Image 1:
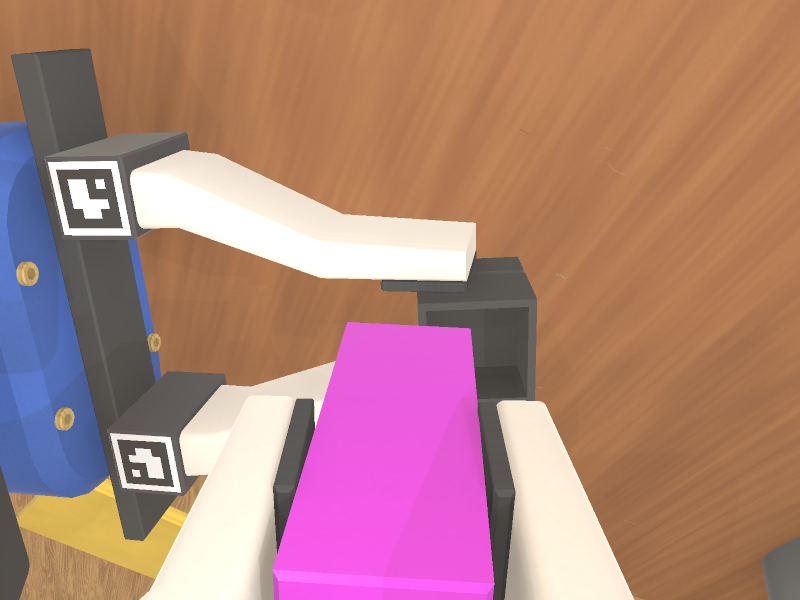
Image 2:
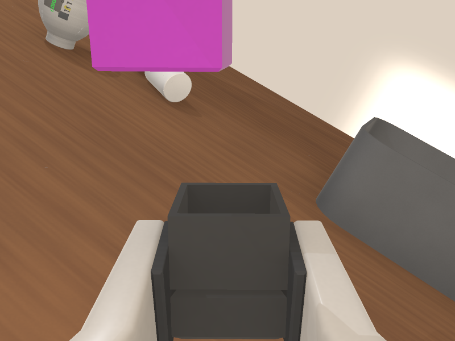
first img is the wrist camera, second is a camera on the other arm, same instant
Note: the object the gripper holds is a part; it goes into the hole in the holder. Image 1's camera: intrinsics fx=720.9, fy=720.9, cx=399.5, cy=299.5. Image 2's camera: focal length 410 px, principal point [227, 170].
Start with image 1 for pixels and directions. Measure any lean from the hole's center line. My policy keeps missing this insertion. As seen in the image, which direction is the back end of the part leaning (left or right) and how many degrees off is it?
Left, 3 degrees

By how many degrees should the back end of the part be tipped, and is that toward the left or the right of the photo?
3°, toward the right.

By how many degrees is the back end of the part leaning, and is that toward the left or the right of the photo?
3°, toward the left.

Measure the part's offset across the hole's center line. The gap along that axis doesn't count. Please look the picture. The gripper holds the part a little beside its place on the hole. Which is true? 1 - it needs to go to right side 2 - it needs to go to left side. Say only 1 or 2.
1

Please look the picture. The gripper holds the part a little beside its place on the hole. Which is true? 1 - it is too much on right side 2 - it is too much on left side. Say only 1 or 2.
2

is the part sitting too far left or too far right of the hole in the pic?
too far left

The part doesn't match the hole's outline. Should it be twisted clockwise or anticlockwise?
anticlockwise

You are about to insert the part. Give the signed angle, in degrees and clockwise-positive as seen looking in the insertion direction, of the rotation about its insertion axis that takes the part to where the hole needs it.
-5°

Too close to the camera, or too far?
Too close.
